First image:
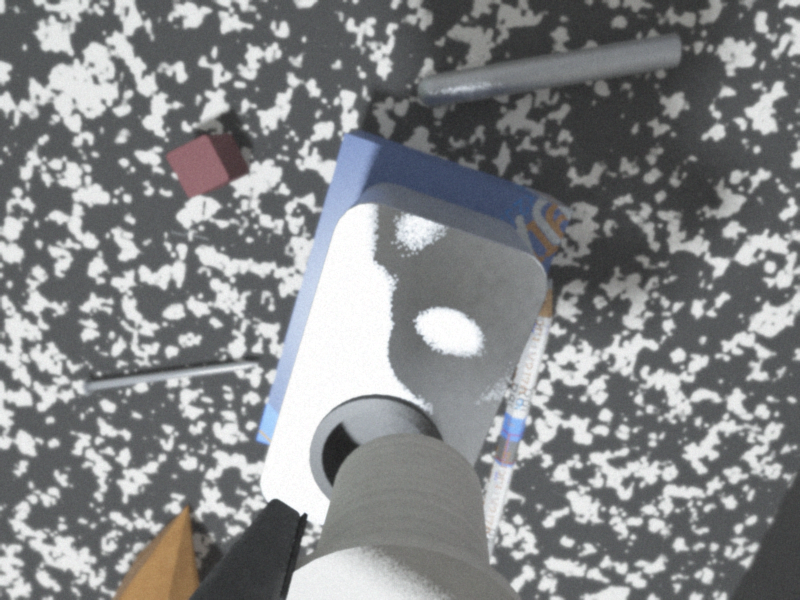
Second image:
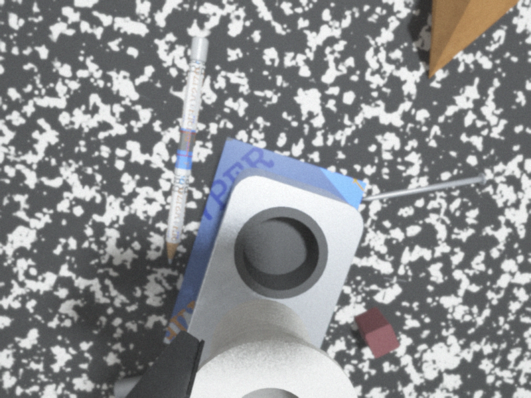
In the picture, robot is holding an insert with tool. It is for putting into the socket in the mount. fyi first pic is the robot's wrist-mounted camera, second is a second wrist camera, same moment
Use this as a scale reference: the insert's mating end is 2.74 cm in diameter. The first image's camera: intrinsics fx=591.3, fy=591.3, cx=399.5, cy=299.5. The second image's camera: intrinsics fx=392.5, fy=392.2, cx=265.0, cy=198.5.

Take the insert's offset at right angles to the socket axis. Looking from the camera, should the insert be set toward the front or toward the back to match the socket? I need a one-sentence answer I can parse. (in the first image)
It should be set toward the back.
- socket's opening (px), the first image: (376, 461)
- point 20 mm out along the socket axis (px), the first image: (368, 512)
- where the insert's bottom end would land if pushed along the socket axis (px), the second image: (256, 295)
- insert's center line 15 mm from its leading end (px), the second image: (263, 377)
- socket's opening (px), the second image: (281, 254)
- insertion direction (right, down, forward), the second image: [-0.06, -0.15, 0.99]
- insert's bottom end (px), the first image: (407, 498)
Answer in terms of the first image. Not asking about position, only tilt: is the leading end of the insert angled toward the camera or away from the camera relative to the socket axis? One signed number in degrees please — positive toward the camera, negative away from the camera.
+2
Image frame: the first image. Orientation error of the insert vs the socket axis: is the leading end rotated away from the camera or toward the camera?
toward
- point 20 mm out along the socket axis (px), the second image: (287, 272)
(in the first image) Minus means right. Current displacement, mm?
-7.4 mm
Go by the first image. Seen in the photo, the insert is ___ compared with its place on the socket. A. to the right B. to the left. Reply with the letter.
A
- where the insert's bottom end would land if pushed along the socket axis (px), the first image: (414, 406)
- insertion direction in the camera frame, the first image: [0.06, -0.29, 0.95]
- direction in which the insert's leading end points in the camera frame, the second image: [-0.06, -0.12, 0.99]
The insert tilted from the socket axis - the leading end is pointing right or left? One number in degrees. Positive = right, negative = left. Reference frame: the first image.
0
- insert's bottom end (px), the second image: (260, 346)
